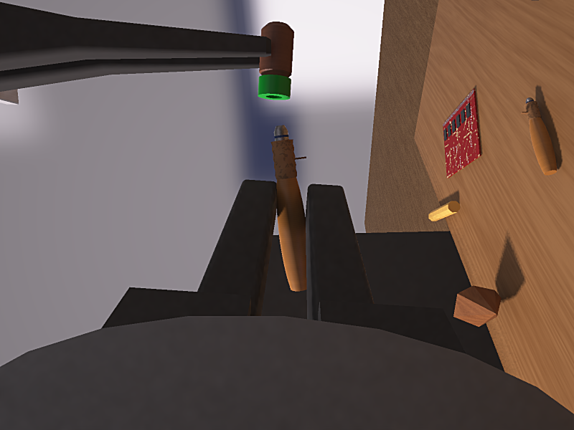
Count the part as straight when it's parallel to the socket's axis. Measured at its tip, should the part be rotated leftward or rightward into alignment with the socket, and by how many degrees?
Rightward, 11°

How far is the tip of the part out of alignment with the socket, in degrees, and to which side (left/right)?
11 degrees, left

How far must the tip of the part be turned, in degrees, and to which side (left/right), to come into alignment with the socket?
11 degrees, right

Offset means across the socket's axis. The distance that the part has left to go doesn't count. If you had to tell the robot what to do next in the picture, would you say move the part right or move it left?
I'd say move it left.

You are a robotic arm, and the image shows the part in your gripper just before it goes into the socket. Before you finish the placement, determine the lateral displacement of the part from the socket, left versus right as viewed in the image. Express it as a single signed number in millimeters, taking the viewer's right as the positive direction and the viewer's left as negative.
+2.8 mm
